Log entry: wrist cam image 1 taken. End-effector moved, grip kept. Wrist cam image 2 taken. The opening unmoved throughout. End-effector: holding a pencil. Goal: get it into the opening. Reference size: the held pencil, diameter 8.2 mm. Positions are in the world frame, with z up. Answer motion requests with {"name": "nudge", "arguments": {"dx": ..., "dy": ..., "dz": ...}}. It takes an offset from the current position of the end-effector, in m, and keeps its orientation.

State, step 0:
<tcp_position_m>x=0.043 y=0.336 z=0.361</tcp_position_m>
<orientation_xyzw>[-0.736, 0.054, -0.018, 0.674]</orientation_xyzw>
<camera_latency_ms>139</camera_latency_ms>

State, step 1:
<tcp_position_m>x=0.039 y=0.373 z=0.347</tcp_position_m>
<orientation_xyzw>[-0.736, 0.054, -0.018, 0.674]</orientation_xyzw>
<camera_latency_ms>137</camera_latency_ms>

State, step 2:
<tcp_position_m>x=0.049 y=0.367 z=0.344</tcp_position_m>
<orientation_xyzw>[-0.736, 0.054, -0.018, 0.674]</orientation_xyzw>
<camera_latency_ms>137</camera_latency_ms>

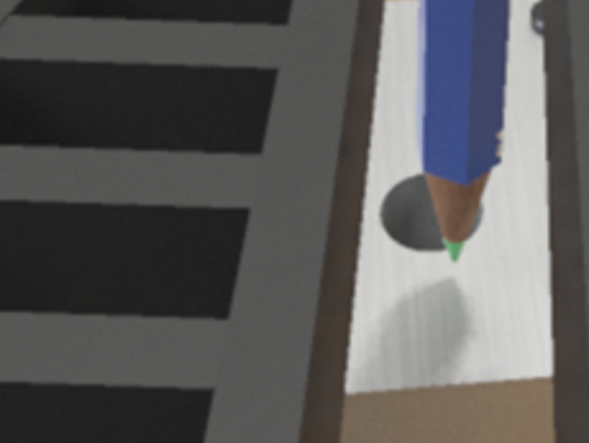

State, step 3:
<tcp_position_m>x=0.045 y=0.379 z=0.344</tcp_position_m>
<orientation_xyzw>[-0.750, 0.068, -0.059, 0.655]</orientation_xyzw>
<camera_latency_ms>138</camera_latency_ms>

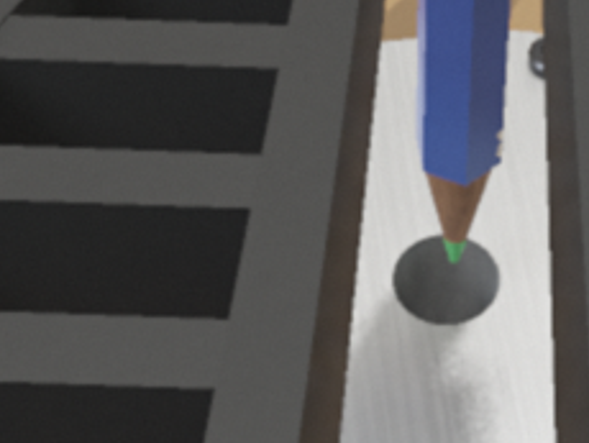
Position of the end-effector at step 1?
x=0.039 y=0.373 z=0.347
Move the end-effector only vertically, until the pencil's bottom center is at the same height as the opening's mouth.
{"name": "nudge", "arguments": {"dx": 0.000, "dy": 0.000, "dz": -0.002}}
